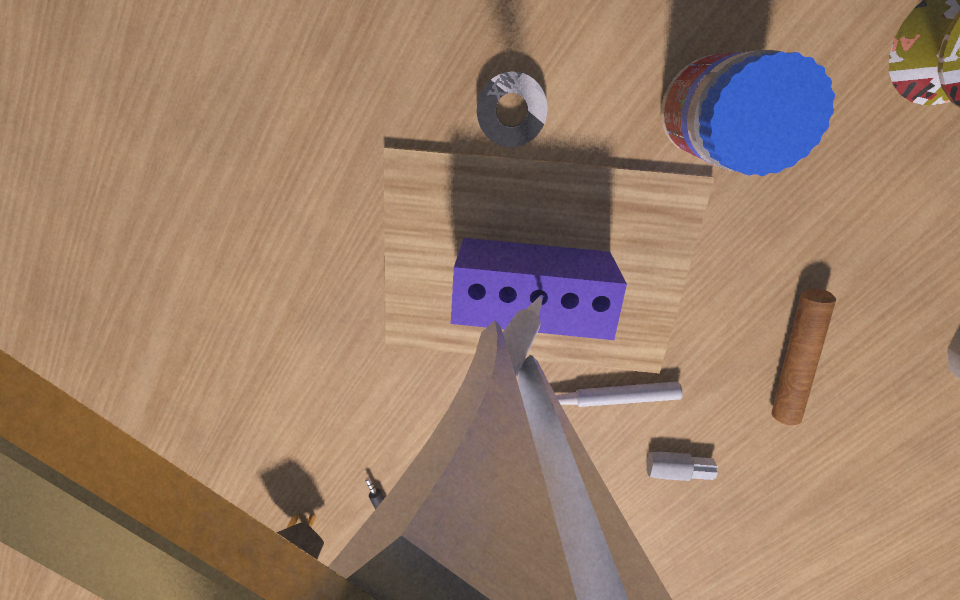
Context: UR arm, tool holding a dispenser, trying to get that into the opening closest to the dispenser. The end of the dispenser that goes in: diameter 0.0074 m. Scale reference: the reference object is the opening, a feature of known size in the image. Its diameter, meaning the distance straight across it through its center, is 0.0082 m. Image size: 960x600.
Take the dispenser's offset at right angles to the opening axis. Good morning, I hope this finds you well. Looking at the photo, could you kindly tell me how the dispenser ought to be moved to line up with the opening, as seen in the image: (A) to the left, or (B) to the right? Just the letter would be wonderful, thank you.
A

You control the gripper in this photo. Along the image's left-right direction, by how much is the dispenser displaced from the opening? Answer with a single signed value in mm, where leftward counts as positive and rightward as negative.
-1.3 mm

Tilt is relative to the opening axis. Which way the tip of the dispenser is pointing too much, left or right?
It points too much to the right.

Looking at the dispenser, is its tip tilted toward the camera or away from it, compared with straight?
away

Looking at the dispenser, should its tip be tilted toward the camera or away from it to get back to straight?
toward
